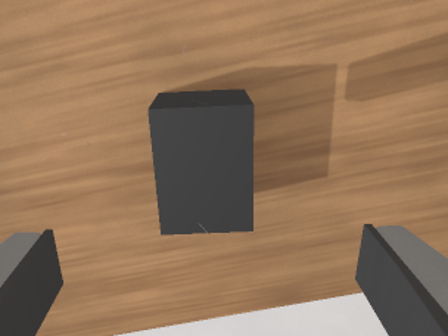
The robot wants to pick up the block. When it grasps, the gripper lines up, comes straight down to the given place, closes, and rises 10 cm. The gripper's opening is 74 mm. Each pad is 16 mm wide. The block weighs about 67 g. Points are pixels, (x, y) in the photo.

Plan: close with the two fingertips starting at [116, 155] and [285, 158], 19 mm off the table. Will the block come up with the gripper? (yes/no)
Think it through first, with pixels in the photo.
Way in: clear.
The fingers overlap it by 16 mm from their tips.
Width at the pads: 39 mm
Once gripped, the pads press on it head-on.
Weight: about 67 g
Center of mass: [204, 159], 1 mm horizontally from the middle of where it's gripped
The pads can hold that.
Answer: yes
